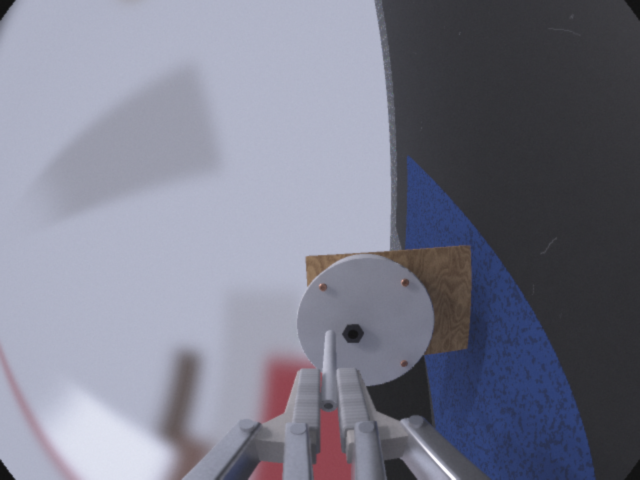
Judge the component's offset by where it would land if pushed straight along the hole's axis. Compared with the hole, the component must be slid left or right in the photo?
Right
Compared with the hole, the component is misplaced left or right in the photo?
Left
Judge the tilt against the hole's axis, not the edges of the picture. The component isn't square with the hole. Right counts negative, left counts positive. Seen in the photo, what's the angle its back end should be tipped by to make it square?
7°
